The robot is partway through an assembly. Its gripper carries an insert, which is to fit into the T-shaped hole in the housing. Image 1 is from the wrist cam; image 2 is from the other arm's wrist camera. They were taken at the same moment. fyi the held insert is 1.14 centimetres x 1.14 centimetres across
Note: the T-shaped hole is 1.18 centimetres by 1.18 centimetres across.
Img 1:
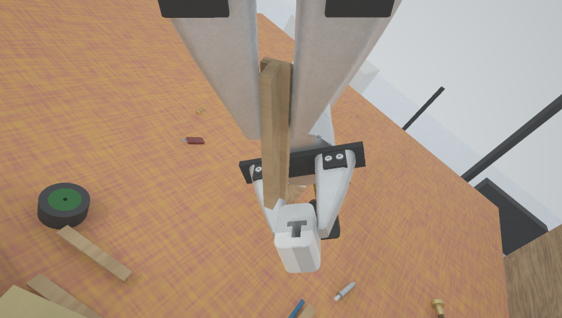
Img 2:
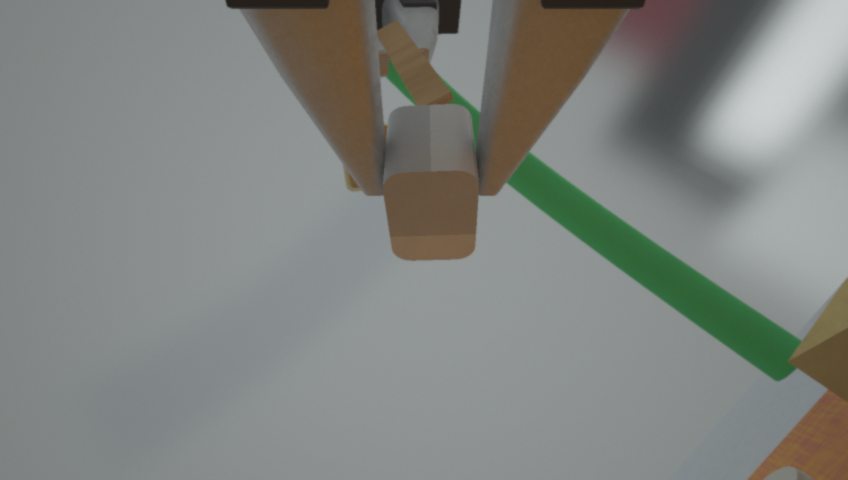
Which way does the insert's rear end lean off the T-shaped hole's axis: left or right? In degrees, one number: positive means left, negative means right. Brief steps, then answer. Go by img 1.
Tip at (273, 200)
50 mm back along its center line: (272, 127)
If it were straight, that would be at (241, 119)
The difference has a component of 26.1 px right
At about 2.46 px/mm, that's 26.1 / 2.46 = 10.6 mm
Its rear end leans asin(10.6 / 50) = 12° that way, so its tip points left
Answer: -12
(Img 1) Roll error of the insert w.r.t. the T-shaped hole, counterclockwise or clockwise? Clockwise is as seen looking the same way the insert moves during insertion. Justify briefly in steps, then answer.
Across its tip, its midline runs from (264, 197) to (281, 204)
Matched to the T-shaped hole, that would run from (263, 200) to (282, 201)
So it's rolled about 19° clockwise
Answer: Clockwise
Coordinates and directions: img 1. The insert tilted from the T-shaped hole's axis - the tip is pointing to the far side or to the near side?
Far side
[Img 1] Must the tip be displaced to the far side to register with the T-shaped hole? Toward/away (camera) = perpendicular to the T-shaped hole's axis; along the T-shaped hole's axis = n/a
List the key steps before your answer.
Tip at (273, 200), T-shaped hole at (296, 228)
Gap along the axis ≈ 29.2 mm
Pushed straight in, it lands at (286, 235)
Its miss has a component of 2.6 px to the near side
Scale that way ≈ 1.36 px/mm
Offset = 2.6 / 1.36 = 1.9 mm
Answer: Yes
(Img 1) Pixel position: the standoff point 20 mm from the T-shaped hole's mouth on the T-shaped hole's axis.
(288, 205)
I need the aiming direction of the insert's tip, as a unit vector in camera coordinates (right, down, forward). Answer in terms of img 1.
[-0.01, 0.67, 0.74]
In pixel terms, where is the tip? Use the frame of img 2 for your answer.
(442, 114)
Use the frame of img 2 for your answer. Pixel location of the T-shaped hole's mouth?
(425, 163)
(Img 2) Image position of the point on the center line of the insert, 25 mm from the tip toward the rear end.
(421, 84)
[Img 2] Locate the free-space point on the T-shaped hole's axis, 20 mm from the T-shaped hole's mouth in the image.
(425, 121)
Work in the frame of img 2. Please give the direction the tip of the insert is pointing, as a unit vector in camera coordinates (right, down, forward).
[0.27, 0.65, -0.71]
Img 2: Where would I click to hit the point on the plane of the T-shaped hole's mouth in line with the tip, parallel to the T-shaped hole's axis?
(444, 173)
